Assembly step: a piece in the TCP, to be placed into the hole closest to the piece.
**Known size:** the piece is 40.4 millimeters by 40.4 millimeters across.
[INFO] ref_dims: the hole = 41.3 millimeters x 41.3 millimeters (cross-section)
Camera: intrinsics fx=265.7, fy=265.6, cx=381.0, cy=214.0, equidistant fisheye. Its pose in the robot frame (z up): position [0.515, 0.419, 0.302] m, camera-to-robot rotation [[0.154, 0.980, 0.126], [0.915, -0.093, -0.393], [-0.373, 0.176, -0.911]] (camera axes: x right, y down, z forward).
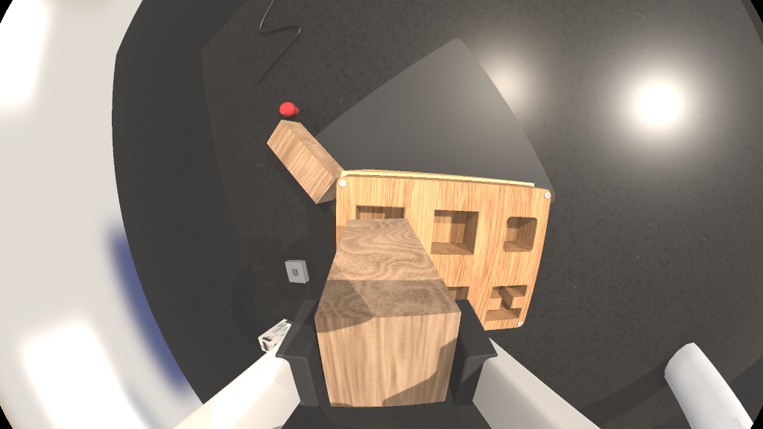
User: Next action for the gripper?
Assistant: Tilt the piece's rear end 3° left, pivoting on its tip. Turn it 3° clockwise, as seen from its rear end. Then guide it straight in.
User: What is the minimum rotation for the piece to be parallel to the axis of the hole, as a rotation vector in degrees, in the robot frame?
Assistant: [3, -1, 0]
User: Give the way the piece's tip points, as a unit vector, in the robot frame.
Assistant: [-0.09, -0.40, -0.91]
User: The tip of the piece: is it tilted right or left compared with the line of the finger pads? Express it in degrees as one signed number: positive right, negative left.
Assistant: -3
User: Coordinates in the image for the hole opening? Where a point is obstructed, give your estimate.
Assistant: [379, 230]
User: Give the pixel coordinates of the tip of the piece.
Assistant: [377, 246]
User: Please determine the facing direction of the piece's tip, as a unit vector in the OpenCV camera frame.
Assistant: [-0.04, -0.21, 0.98]
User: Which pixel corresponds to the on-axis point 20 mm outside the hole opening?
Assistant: [378, 237]
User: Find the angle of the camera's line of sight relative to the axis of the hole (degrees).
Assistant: 15°
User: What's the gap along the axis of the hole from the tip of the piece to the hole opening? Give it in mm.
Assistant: Unclear from this far: roughly 36 to 60 mm. A closer look would help.
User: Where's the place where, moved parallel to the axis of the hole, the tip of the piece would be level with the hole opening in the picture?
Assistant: [379, 230]
